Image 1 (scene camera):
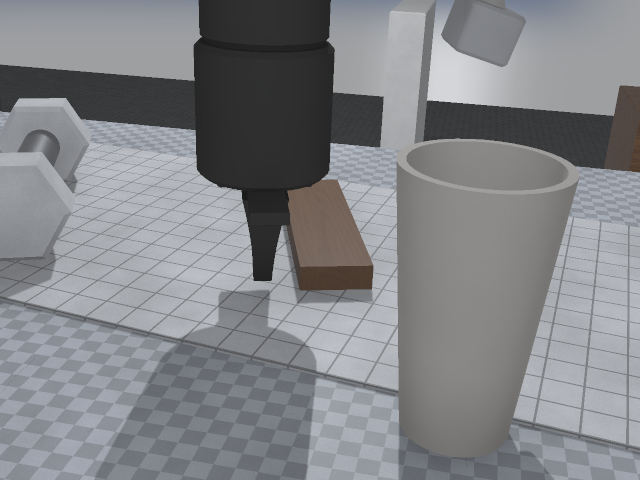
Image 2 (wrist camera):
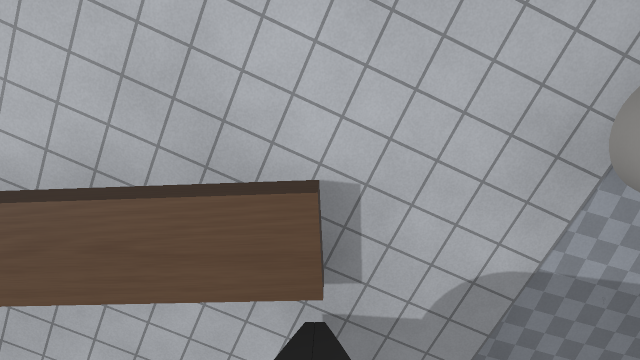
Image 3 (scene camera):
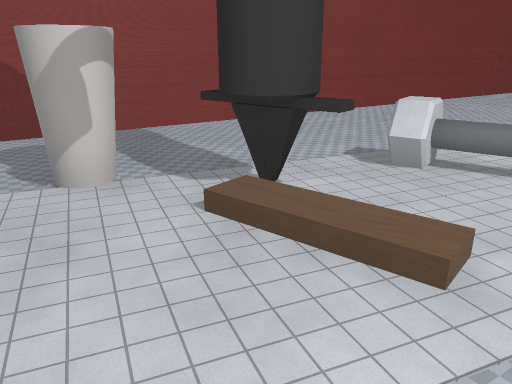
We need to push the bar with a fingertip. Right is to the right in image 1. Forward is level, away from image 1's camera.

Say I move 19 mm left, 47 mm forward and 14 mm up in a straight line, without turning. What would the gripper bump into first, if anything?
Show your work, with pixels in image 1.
Path of the gripper's tip: [262, 278] to [235, 219]
Height above the table: 5 mm to 19 mm
Nothing is in the way.
Answer: Nothing
